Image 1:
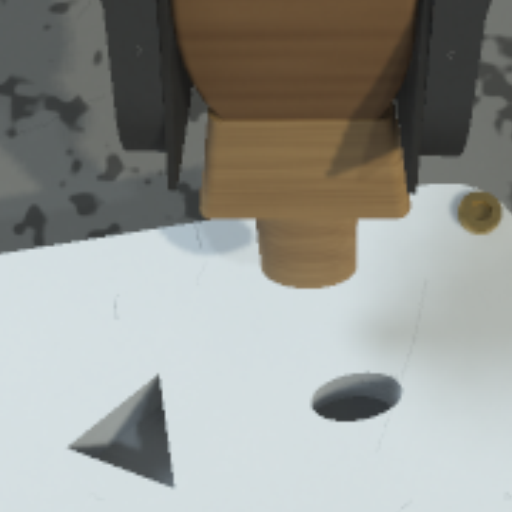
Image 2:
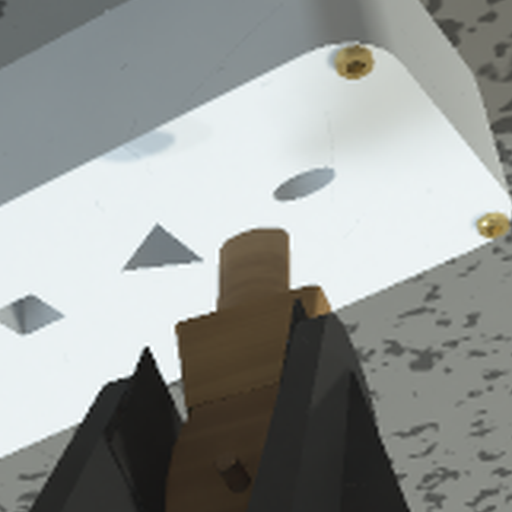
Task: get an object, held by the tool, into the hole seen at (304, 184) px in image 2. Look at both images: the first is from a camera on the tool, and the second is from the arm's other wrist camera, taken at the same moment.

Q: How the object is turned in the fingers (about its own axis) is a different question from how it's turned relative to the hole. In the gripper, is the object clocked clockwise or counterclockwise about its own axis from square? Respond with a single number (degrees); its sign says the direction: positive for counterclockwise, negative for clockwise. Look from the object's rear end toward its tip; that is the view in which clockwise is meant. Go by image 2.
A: 0

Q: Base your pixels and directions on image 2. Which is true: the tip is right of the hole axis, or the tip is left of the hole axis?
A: left

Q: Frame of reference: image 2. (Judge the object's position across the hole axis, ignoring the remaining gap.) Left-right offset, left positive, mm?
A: 9.3 mm

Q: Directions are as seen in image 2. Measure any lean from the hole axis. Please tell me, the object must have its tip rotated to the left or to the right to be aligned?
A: To the left.

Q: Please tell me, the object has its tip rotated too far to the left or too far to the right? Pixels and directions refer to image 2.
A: Too far to the right.

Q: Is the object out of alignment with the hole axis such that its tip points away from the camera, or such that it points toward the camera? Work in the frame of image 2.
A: away

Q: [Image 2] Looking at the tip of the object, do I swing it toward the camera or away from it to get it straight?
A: Toward

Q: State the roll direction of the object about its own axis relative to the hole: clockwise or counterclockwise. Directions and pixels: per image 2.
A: clockwise

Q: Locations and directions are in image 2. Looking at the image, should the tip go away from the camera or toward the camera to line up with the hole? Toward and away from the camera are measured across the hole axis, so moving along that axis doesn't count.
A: away

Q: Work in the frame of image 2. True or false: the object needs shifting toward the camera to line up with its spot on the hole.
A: False

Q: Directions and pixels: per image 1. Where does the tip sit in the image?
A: (309, 269)

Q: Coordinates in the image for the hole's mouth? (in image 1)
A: (356, 396)

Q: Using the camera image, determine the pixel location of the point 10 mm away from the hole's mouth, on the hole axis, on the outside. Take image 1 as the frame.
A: (361, 381)

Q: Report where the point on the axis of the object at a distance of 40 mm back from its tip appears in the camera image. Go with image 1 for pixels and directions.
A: (297, 49)

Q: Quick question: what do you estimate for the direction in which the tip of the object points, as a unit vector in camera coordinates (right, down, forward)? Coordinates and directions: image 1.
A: [0.03, 0.57, 0.82]

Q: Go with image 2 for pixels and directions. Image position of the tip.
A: (254, 242)

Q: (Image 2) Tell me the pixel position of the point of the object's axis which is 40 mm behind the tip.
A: (250, 448)

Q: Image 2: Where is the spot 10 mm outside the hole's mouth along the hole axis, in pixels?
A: (312, 232)

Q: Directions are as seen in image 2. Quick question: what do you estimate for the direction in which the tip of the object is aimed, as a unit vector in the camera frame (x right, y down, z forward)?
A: [-0.07, -0.65, 0.76]

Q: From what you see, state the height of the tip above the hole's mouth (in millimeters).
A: 17.0 mm

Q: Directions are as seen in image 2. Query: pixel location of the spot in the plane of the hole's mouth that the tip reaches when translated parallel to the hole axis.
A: (241, 156)

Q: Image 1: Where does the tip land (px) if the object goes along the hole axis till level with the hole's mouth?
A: (306, 306)
